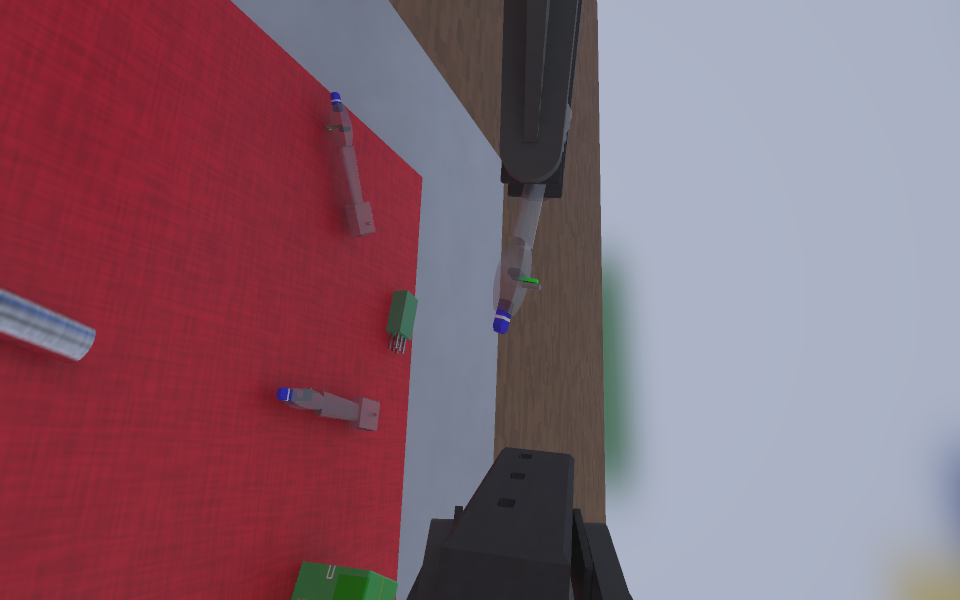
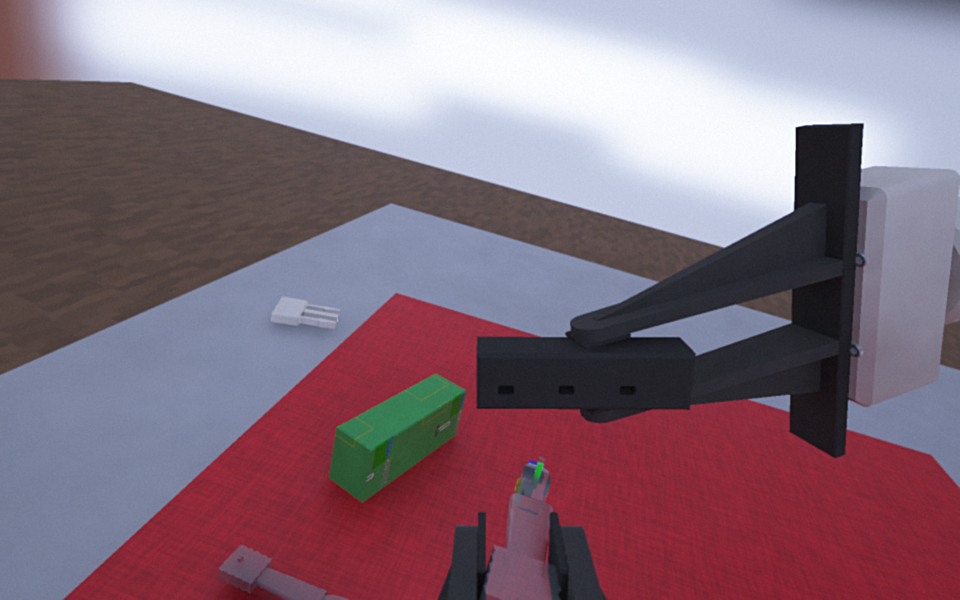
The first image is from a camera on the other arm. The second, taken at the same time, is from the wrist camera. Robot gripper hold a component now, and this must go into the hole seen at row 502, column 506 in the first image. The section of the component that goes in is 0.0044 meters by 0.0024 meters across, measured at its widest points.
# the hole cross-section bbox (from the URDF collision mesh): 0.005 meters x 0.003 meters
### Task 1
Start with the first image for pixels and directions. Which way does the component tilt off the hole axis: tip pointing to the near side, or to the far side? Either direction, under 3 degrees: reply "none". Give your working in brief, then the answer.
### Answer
If it were straight, the component would be seen about 89° from end-on
It's seen about 95° from end-on
Its back end leans 95 - 89 = 6° to the far side, so its tip points to the near side
Final answer: near side
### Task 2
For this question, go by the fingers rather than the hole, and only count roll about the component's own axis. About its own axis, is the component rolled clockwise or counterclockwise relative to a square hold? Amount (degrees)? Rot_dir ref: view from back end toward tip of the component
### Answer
clockwise, 16 degrees
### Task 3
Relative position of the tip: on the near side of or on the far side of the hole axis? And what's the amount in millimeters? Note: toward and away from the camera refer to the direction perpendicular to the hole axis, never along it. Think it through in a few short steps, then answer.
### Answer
The first image: tip at (499, 332), hole at (506, 502)
The second image: tip at (535, 464), hole at (627, 390)
Let g be the gap along the axis, d the offset away from the first image's camera, and s the offset to the right in the first image
s ≈ -3.9 mm
In the first image it looks 37.4 mm out along the axis: 0.96 g + 0.3 d + 0.01 s = 37.4
In the second image it looks -30.2 mm across the axis (right is positive): -0.92 d + 0.39 s = -30.2
Solving: g = 29.3 mm, d = 31.2 mm
Final answer: far side, 31.2 mm
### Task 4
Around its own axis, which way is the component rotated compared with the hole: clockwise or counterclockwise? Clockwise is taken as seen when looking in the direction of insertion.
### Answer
clockwise
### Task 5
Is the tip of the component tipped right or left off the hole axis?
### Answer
left
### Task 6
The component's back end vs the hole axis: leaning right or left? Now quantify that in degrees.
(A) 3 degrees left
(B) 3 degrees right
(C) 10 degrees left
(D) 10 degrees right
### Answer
D
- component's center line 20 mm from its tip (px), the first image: (519, 251)
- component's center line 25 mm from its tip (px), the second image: (530, 510)
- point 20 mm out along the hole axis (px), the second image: (645, 421)
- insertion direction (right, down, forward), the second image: [0.01, -0.27, 0.96]
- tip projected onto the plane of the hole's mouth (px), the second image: (528, 412)
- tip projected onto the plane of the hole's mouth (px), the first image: (490, 459)
